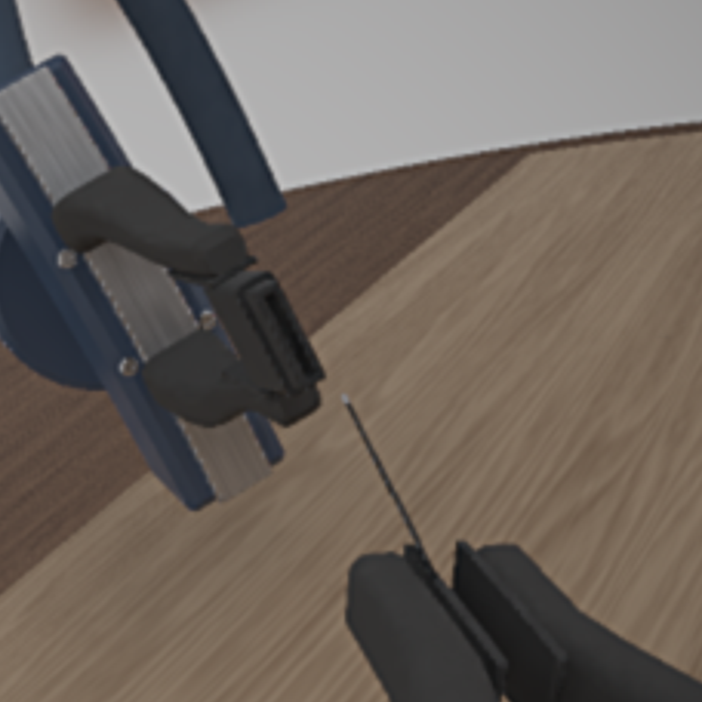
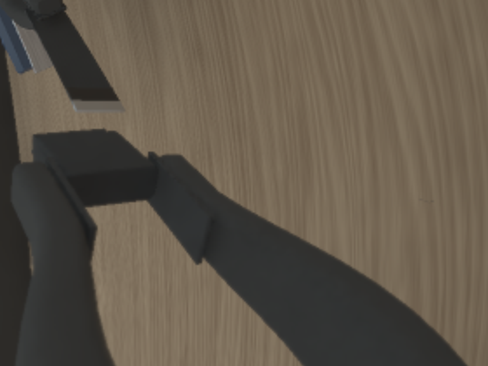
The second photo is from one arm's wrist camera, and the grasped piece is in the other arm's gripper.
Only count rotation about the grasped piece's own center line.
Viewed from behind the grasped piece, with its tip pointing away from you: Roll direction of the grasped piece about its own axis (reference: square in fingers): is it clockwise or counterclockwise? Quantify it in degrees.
Counterclockwise, 28°
